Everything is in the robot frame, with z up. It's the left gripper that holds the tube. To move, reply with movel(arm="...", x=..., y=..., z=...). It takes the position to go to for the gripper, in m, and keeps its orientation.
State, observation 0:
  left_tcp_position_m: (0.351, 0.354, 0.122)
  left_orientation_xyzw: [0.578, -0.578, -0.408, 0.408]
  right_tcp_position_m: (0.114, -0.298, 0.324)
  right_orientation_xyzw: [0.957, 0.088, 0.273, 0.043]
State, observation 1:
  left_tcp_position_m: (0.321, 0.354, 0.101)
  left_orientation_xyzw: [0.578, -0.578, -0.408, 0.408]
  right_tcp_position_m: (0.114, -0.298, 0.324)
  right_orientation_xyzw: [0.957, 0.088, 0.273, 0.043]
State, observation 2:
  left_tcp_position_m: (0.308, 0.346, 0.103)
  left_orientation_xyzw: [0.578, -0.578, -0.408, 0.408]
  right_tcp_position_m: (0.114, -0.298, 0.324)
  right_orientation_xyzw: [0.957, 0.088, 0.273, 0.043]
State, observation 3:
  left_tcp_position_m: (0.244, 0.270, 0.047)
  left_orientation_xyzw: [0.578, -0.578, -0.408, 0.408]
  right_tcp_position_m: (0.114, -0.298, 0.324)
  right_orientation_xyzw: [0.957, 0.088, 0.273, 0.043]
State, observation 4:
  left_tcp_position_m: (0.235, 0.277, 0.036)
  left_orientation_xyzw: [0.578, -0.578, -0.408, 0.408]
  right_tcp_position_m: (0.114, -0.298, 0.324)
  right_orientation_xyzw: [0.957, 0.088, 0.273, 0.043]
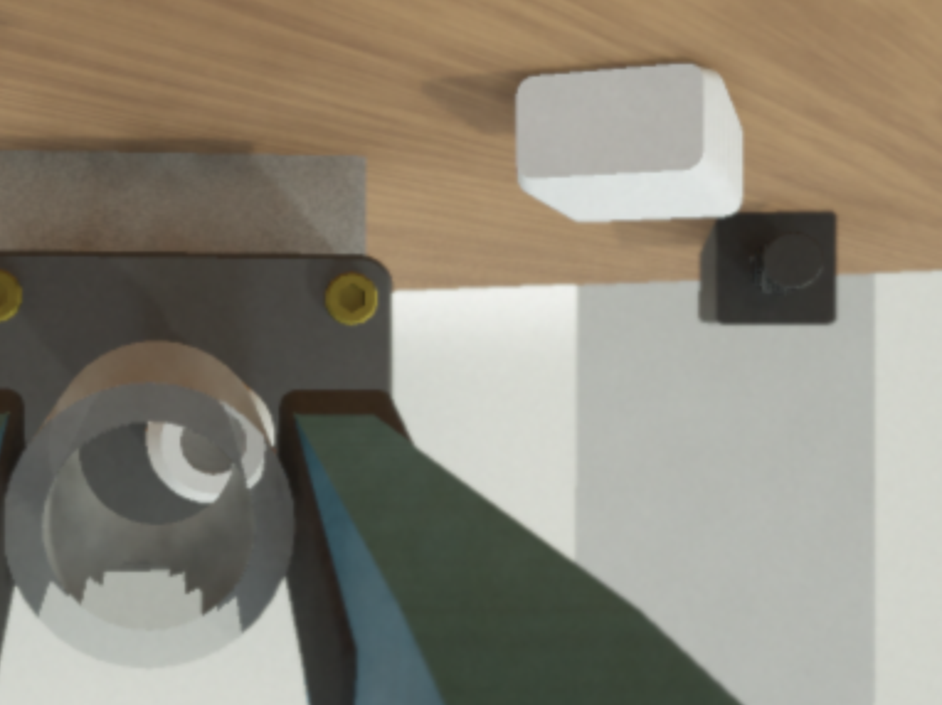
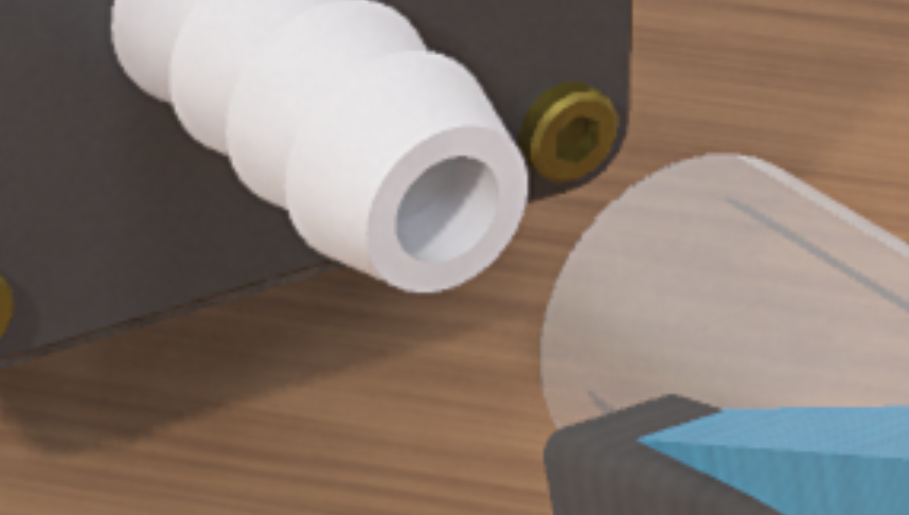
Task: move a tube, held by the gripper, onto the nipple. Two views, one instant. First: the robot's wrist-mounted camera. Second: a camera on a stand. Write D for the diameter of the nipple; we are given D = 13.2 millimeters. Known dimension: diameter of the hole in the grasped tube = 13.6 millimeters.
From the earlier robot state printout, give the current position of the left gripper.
(0.235, 0.277, 0.036)
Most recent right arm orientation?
[0.957, 0.088, 0.273, 0.043]
